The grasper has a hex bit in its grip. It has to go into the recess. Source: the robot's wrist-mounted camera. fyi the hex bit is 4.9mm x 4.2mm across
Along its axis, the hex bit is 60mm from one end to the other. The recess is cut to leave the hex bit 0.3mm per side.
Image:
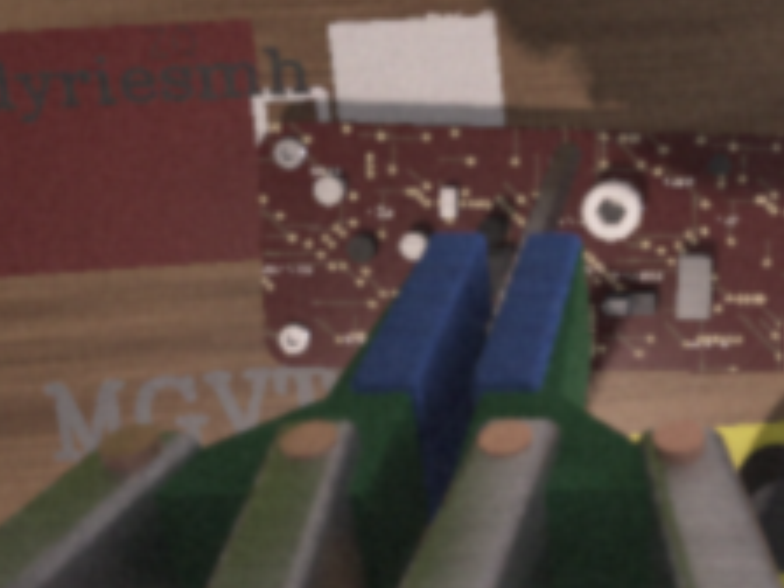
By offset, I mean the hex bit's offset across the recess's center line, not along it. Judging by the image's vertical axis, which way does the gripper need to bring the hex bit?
Down
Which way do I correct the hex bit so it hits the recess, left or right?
right
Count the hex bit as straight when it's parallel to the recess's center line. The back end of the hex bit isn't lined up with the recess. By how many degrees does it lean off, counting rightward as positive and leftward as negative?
-2°
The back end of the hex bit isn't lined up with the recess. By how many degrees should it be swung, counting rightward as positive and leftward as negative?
+2°
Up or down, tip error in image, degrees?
Up 20°
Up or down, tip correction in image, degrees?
Down 20°
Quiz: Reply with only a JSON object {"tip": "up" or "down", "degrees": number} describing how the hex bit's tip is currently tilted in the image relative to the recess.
{"tip": "up", "degrees": 20}
